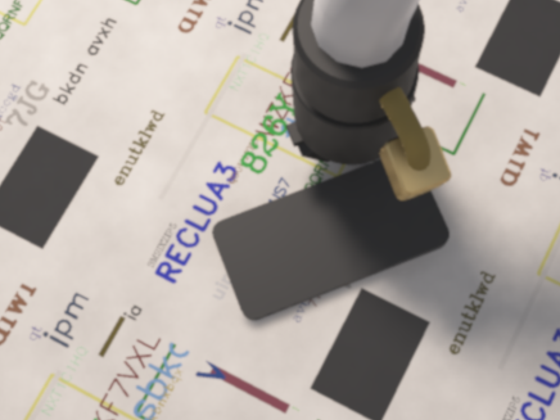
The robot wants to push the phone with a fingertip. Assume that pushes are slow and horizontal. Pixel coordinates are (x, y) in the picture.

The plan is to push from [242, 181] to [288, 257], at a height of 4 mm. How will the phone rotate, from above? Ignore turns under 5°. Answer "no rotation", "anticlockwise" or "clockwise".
anticlockwise
